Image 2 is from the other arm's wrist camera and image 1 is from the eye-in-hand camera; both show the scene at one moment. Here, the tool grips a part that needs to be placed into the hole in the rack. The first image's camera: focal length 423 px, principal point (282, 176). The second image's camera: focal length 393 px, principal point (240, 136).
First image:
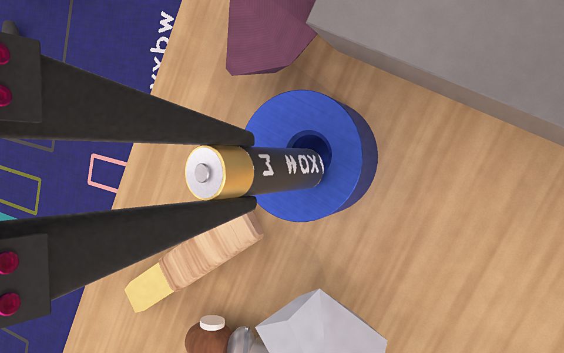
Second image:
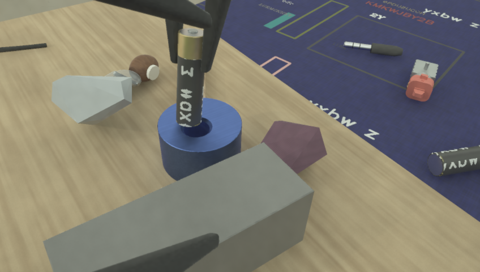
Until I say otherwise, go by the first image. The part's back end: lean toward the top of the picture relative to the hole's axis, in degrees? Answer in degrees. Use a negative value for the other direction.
-0.8

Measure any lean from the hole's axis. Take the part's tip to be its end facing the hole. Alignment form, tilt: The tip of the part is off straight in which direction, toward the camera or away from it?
The tip is off straight by 10.7° toward the camera.

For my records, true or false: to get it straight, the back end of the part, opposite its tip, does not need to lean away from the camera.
True
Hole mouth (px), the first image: (307, 154)
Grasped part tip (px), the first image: (306, 168)
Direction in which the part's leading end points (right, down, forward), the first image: [0.56, -0.04, 0.83]
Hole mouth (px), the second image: (196, 126)
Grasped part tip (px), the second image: (188, 120)
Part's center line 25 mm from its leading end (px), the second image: (190, 89)
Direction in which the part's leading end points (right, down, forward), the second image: [-0.11, 0.84, 0.53]
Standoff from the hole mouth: 3.1 mm
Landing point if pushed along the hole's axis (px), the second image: (188, 124)
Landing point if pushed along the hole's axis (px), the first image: (308, 168)

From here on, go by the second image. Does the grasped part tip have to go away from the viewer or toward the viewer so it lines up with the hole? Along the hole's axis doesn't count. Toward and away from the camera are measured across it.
Toward

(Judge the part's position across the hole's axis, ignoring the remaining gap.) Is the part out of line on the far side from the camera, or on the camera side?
On the far side from the camera, 3.5 mm.
